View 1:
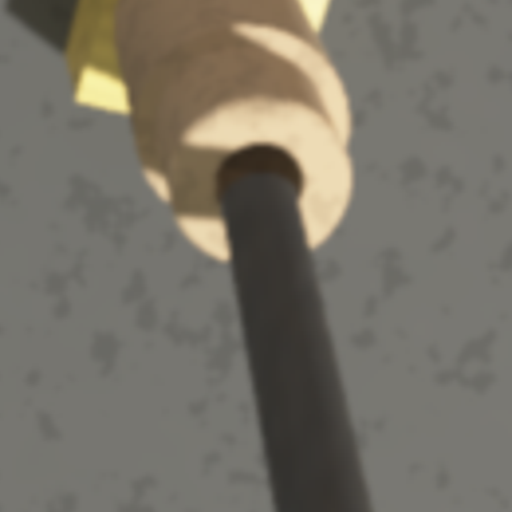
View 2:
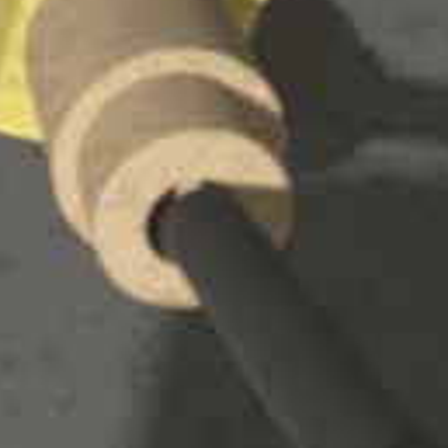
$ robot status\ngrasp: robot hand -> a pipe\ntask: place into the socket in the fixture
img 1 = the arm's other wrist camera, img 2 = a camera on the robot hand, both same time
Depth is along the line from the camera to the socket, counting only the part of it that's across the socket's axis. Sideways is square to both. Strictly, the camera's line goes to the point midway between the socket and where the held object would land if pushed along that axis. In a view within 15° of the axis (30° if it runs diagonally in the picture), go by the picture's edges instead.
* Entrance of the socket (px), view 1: (259, 183)
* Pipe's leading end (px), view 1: (259, 205)
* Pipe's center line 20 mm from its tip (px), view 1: (292, 362)
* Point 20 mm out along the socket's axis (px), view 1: (296, 294)
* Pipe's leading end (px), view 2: (204, 227)
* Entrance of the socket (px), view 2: (193, 223)
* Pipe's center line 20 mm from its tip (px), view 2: (263, 307)
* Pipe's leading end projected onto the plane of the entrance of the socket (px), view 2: (198, 213)
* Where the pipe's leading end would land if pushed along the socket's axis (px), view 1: (255, 192)
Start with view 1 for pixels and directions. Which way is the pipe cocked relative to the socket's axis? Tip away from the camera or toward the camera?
Toward
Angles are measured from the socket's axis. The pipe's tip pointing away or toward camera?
toward
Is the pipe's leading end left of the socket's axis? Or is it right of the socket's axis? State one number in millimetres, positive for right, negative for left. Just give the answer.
-0.6
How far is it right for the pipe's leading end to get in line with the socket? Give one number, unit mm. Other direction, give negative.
0.6
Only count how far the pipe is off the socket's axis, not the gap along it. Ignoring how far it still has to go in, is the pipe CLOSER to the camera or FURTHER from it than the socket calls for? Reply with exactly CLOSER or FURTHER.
FURTHER
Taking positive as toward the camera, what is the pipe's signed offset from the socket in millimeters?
-0.7 mm
